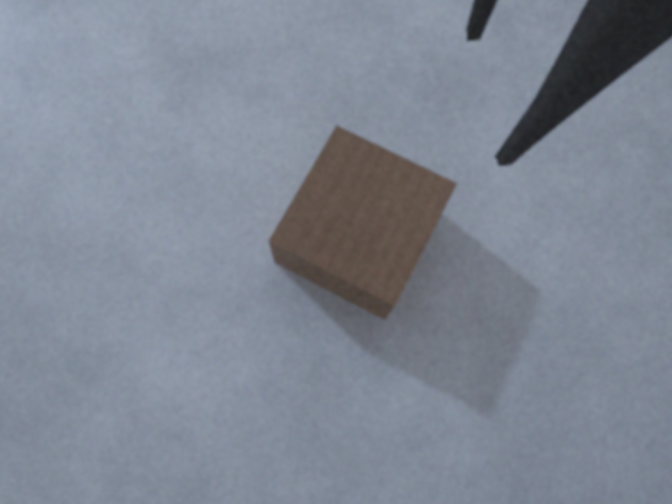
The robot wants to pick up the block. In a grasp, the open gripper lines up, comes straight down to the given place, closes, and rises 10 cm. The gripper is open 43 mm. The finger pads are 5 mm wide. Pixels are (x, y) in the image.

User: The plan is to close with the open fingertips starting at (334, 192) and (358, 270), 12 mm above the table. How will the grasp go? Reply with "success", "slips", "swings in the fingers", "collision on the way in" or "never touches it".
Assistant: collision on the way in
